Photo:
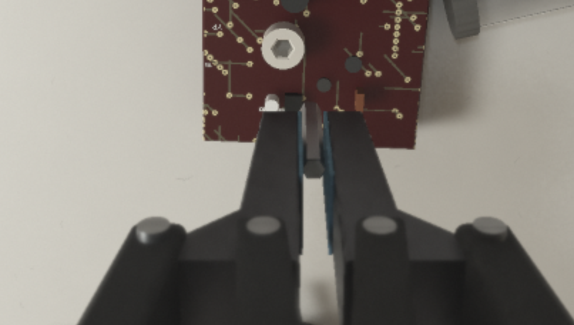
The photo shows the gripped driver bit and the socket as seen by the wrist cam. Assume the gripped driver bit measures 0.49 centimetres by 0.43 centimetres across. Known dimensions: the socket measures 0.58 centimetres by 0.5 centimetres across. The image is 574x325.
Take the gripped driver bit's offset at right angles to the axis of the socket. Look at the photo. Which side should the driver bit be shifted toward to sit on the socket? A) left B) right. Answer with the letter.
A

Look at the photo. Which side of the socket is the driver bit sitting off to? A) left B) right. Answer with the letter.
B

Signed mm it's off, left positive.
-7.7 mm
